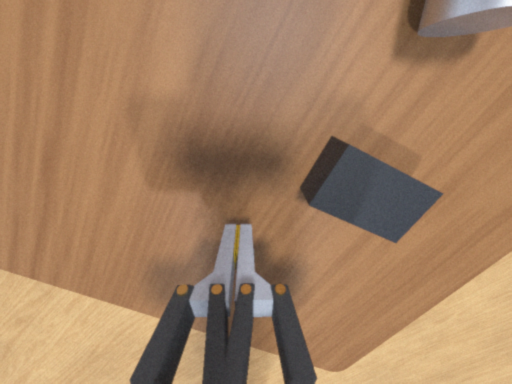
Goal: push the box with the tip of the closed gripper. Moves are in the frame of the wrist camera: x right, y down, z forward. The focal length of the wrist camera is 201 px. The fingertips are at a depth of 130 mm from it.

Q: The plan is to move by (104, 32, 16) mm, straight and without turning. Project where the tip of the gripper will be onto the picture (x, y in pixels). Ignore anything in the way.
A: (383, 272)

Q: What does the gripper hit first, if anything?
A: Nothing
